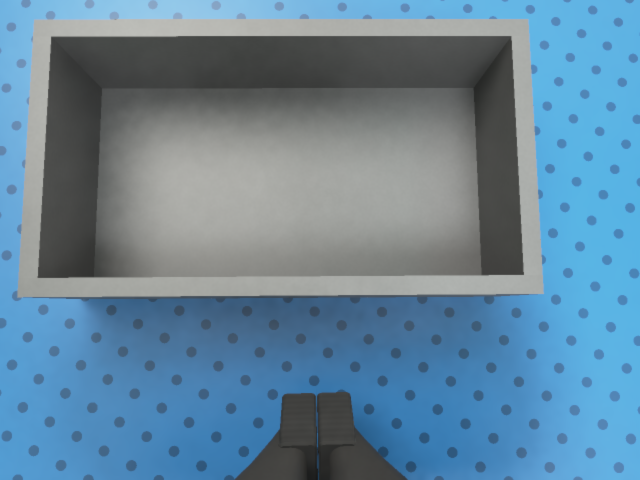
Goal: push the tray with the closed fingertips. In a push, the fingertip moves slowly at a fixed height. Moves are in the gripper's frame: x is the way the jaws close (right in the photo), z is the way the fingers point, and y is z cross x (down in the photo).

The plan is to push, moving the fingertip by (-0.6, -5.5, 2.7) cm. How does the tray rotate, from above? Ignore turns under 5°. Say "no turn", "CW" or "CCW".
no turn

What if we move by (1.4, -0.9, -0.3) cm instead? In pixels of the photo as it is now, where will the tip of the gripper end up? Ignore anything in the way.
(376, 391)
